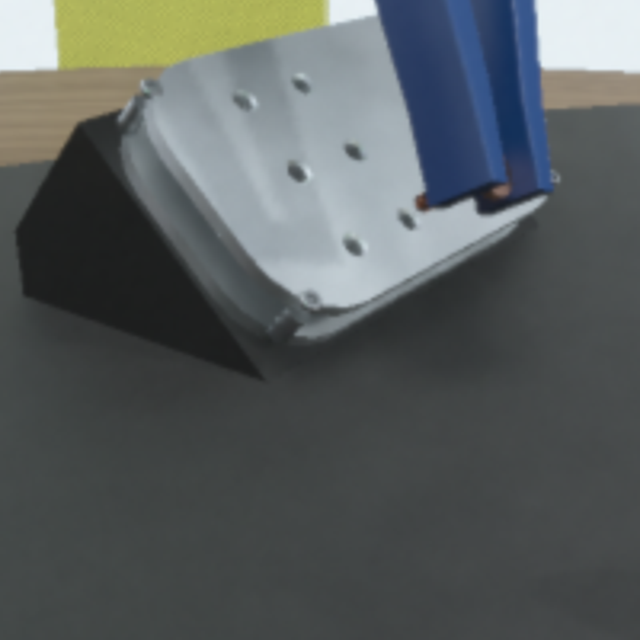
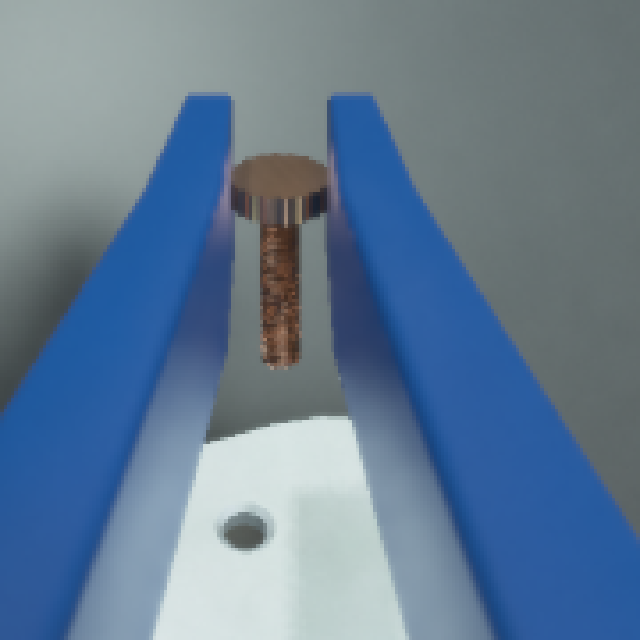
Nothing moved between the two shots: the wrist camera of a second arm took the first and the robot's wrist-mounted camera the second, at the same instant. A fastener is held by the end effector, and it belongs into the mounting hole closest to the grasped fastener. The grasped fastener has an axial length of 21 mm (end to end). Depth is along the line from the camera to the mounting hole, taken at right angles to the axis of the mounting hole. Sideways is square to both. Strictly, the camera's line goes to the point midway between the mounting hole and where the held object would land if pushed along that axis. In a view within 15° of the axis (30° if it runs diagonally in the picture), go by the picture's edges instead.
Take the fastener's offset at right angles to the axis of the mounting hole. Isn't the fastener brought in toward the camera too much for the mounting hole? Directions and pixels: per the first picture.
Yes
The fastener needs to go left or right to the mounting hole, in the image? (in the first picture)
Left
